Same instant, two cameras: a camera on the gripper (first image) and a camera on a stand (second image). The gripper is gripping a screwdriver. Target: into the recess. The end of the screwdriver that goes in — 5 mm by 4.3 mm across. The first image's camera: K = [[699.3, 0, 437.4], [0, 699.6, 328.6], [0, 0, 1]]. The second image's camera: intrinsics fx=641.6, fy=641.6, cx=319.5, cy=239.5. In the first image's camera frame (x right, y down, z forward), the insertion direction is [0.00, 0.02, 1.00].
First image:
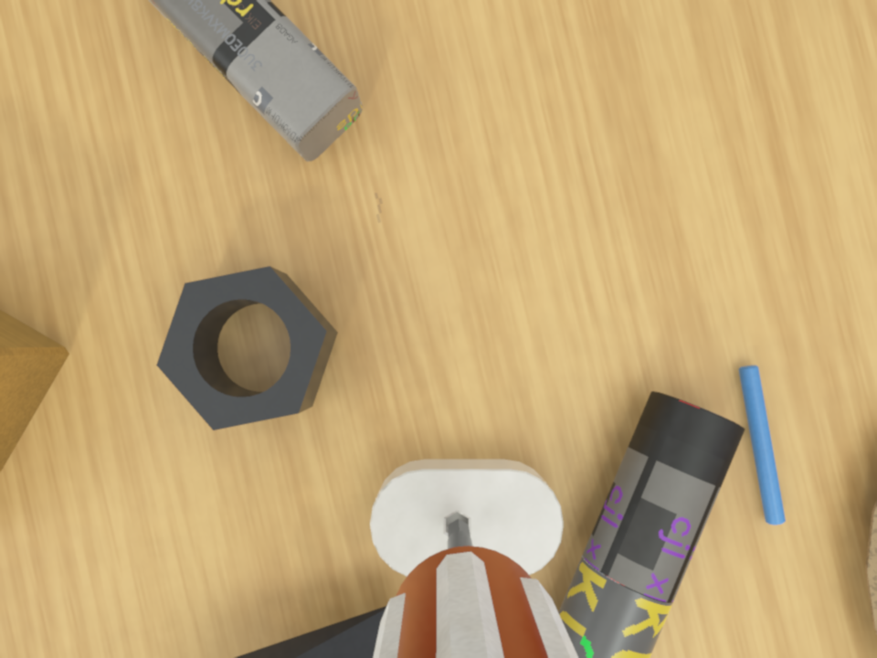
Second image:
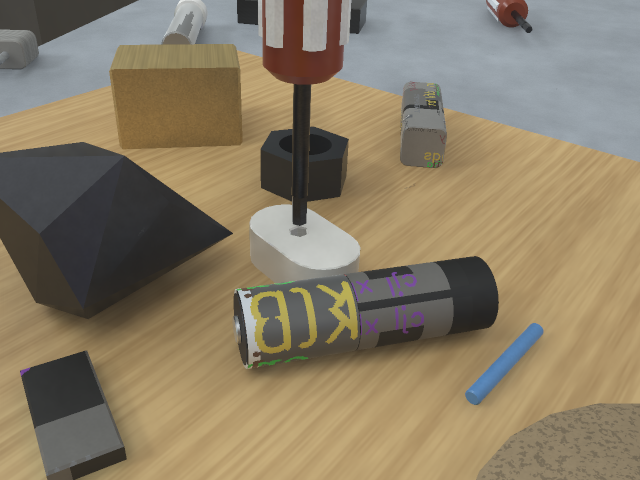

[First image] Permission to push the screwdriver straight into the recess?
Yes. It's lined up and straight, so push it straight in.
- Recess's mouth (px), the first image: (457, 525)
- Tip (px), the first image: (458, 530)
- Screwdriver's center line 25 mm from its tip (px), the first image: (462, 567)
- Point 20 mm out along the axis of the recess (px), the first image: (460, 553)
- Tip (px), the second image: (299, 222)
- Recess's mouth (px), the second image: (298, 231)
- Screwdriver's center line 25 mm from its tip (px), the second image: (300, 149)
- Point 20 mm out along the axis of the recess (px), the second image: (299, 174)
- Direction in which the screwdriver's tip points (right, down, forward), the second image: [-0.04, 0.85, 0.53]
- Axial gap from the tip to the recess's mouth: 3.3 mm
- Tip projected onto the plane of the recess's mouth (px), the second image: (298, 231)
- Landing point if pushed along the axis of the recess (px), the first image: (457, 526)
